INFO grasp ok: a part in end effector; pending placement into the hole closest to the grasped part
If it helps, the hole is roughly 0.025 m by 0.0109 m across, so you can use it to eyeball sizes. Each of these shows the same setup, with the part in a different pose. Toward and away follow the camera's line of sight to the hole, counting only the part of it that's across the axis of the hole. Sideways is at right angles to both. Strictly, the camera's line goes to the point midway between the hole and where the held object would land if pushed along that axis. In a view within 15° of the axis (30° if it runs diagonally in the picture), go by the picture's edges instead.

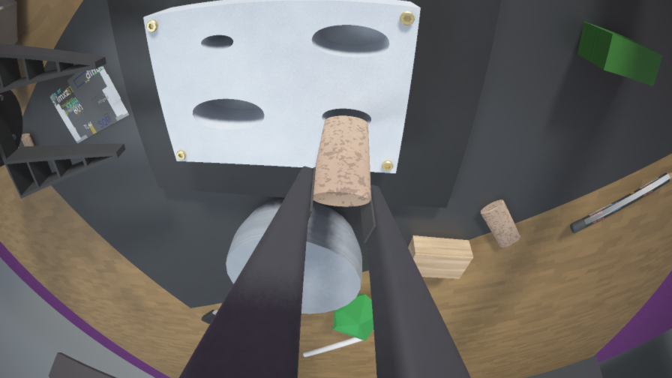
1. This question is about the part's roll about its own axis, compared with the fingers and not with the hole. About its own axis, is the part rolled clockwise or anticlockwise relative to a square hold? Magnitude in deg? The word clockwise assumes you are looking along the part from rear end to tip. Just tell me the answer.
17.3 degrees anticlockwise
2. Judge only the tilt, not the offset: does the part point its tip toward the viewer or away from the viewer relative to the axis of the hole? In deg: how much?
0.1 degrees away
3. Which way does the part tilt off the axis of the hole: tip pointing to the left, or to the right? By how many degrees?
0.1 degrees left
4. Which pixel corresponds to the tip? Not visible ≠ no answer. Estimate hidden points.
(346, 122)
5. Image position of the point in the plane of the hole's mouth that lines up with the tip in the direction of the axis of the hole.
(346, 120)

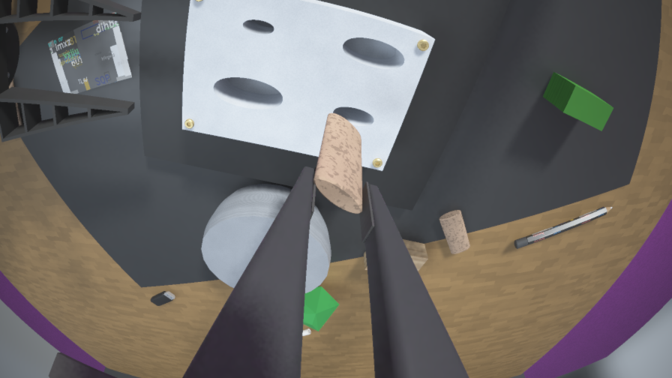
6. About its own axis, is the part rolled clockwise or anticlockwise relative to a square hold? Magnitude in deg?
22.5 degrees clockwise
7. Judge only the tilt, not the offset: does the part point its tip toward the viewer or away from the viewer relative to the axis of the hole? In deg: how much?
2.0 degrees away
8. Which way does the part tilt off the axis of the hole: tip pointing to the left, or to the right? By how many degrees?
3.6 degrees right
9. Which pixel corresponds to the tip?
(344, 127)
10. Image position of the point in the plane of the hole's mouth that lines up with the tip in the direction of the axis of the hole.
(343, 107)

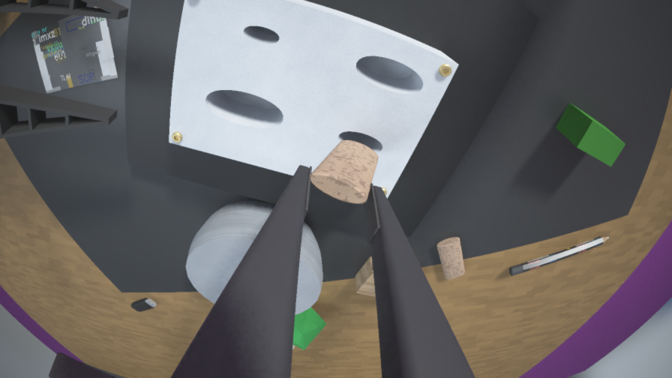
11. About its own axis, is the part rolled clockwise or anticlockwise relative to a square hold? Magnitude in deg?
1.8 degrees clockwise
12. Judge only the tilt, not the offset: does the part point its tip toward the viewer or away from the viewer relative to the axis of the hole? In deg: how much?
18.7 degrees away
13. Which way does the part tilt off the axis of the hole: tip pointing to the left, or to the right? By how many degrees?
9.1 degrees right
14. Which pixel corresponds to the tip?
(359, 150)
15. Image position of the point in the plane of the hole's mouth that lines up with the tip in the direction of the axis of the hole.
(358, 145)

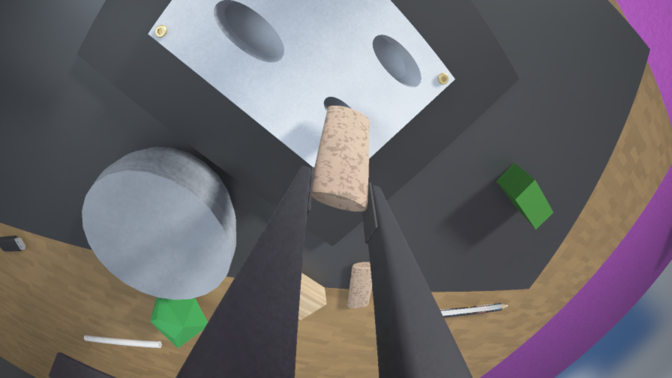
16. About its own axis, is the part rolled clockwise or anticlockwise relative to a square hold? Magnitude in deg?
0.1 degrees anticlockwise
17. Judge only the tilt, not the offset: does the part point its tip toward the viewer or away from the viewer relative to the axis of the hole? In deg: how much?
7.7 degrees toward
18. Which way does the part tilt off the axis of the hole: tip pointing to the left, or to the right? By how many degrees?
17.9 degrees right
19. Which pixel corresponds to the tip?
(348, 114)
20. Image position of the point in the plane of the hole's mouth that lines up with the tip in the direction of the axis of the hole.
(346, 109)
